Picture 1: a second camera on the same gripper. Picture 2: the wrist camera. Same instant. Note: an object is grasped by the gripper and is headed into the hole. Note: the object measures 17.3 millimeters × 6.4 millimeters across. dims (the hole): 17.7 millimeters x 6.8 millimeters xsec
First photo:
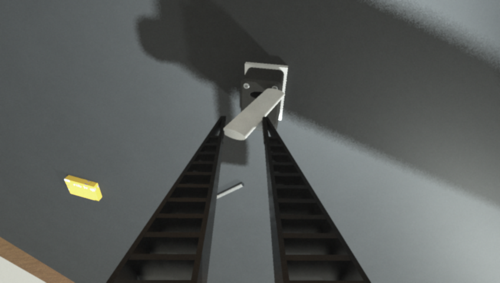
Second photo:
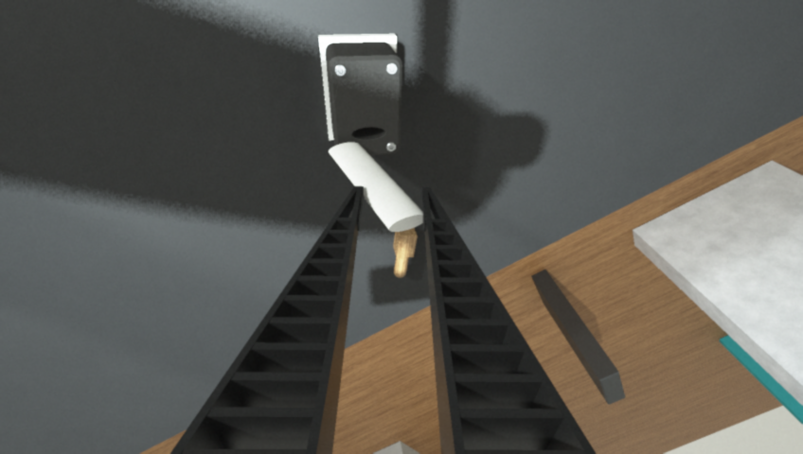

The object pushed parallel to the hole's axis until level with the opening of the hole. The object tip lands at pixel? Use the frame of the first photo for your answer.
[275, 90]
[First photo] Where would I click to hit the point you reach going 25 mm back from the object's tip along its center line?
[262, 104]
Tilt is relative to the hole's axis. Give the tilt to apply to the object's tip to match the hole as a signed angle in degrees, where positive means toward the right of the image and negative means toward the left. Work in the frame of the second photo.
+16°
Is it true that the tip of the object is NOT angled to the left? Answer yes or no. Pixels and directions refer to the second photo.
no
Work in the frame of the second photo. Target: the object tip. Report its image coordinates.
[344, 148]
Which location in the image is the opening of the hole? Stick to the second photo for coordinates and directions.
[368, 133]
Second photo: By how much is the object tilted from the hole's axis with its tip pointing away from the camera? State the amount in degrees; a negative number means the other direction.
-4
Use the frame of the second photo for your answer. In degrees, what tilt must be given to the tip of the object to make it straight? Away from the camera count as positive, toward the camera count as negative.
+4°
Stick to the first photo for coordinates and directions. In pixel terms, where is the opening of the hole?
[259, 95]
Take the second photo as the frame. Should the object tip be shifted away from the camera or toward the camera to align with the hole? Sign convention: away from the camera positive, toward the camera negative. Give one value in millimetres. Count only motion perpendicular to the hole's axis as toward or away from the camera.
-3
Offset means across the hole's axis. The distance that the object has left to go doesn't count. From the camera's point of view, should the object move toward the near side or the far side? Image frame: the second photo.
Toward the near side.
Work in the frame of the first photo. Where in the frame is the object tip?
[275, 92]
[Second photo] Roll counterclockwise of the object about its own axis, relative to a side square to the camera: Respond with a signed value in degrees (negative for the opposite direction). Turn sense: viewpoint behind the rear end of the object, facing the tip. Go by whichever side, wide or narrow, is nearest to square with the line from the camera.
-33
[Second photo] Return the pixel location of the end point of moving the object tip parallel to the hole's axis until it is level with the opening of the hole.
[344, 145]
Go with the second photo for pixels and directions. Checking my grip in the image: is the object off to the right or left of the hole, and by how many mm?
Left, 14 mm
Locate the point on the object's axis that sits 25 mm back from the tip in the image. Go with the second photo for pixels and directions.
[363, 170]
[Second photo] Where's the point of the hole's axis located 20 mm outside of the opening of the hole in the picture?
[374, 150]
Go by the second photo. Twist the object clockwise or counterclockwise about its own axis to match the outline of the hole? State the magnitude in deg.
0°
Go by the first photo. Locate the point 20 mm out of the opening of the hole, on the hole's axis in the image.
[255, 106]
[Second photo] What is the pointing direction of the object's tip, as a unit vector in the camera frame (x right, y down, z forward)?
[-0.46, -0.56, 0.69]
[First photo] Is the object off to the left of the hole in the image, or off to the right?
It's off to the right.
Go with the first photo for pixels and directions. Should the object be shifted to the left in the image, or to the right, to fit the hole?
It should be shifted to the left.
